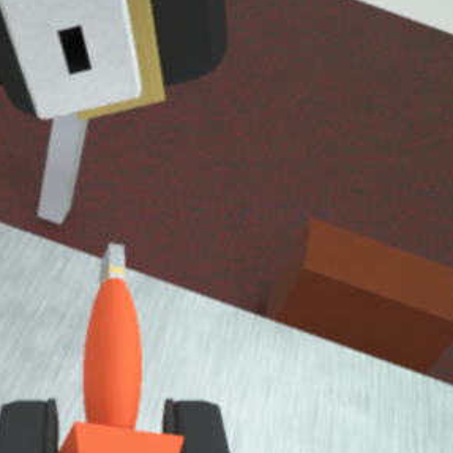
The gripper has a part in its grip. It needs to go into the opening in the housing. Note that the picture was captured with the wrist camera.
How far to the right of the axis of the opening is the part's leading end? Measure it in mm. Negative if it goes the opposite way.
1.6

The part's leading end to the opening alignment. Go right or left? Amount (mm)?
left, 1.6 mm

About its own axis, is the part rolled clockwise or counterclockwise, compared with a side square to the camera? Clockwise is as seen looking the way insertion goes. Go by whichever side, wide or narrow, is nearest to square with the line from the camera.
clockwise

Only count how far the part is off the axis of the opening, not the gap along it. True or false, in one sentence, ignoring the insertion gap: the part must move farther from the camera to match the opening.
False, it must not move farther from the camera.

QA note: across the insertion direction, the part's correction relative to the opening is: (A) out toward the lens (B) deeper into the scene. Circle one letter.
A

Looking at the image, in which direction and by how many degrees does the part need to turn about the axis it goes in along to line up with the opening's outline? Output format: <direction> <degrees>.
counterclockwise 28.6

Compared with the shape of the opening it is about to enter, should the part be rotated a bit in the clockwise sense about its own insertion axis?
No

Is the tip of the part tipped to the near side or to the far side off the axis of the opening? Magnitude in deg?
near side, 1.0°
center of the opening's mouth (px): (75, 50)
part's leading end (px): (111, 255)
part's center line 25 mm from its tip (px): (112, 440)
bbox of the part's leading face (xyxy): [99, 242, 124, 267]
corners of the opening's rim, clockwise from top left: (57, 31), (81, 24), (92, 69), (69, 75)
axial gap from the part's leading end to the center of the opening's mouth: 7.4 mm
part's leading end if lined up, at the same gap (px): (79, 98)
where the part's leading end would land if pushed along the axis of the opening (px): (106, 210)
